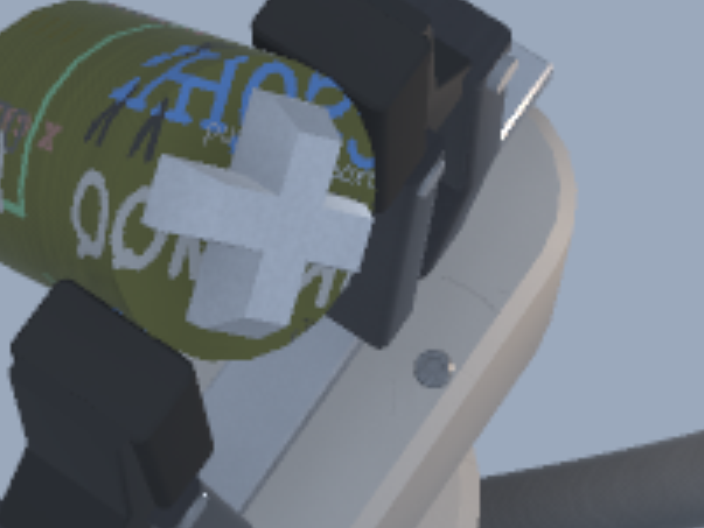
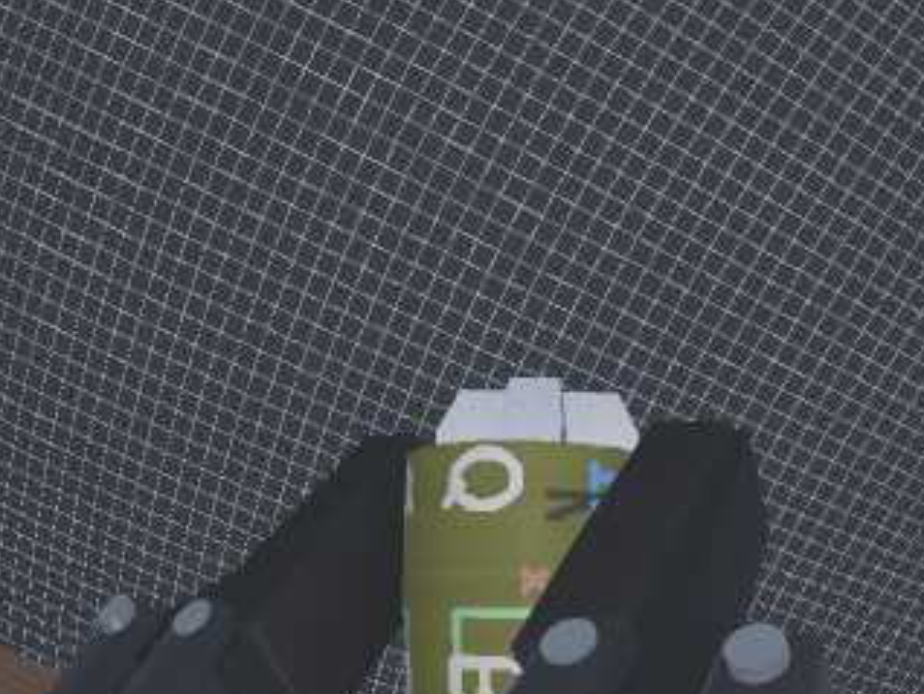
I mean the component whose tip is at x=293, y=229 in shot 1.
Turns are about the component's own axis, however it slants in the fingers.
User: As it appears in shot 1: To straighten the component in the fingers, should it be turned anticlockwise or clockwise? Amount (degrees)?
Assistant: 26 degrees clockwise
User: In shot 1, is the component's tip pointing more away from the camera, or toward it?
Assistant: Toward
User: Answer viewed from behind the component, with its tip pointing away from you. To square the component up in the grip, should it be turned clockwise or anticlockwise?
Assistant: Anticlockwise
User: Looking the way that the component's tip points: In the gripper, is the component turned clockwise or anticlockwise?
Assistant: Clockwise
